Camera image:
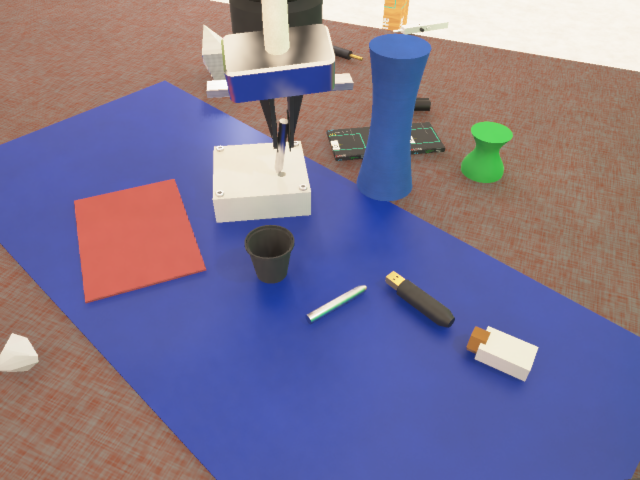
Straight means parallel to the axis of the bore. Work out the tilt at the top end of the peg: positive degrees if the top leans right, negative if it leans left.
+8°
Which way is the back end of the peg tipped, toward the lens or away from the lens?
Toward the lens
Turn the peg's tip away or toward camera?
toward
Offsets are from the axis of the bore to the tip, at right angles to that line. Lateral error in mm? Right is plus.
-2.7 mm
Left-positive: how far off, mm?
2.7 mm
